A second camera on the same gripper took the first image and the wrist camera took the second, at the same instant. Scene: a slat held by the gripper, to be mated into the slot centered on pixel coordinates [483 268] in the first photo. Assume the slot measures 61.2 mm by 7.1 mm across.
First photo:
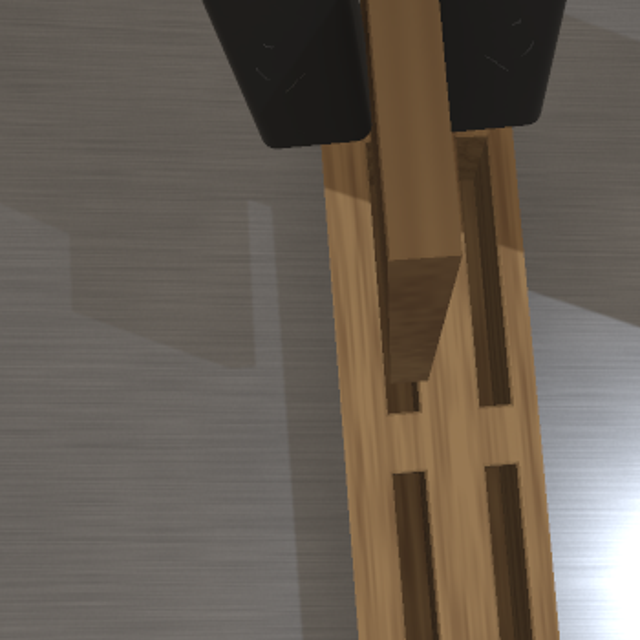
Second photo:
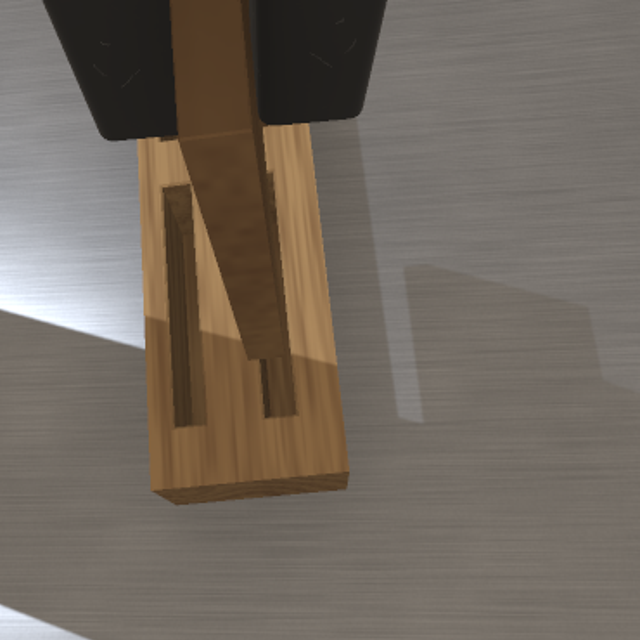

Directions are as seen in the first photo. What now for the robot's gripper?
Shift the slat 19.6 mm right and 6.5 mm away from the camera. Then push it straight in.
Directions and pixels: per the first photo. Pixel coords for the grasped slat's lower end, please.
[394, 205]
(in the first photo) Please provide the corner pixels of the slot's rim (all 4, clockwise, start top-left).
[455, 136], [487, 134], [511, 404], [479, 406]
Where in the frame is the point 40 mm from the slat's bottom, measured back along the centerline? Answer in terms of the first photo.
[395, 54]
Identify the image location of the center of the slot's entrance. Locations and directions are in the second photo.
[182, 298]
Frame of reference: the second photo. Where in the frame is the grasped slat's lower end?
[251, 197]
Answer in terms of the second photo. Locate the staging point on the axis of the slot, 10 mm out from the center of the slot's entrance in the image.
[173, 279]
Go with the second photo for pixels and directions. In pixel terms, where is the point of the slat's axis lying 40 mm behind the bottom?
[221, 14]
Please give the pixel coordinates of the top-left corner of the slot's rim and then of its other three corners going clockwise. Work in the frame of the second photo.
[162, 186], [190, 182], [205, 423], [173, 426]
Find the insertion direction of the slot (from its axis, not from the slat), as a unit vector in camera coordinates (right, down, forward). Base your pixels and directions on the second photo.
[0.12, 0.25, 0.96]
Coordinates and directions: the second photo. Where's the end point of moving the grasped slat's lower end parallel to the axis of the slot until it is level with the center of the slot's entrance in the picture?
[270, 289]
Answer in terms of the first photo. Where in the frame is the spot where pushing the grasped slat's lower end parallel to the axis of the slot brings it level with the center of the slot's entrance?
[391, 272]
